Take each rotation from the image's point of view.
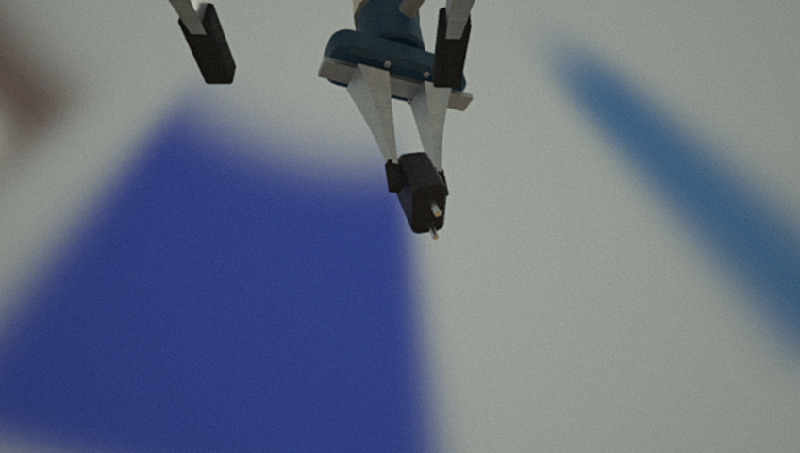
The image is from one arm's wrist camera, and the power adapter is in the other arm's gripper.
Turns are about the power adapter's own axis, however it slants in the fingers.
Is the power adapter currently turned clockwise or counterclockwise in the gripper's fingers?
Counterclockwise
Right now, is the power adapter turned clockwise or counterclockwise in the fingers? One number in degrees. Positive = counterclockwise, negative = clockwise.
19
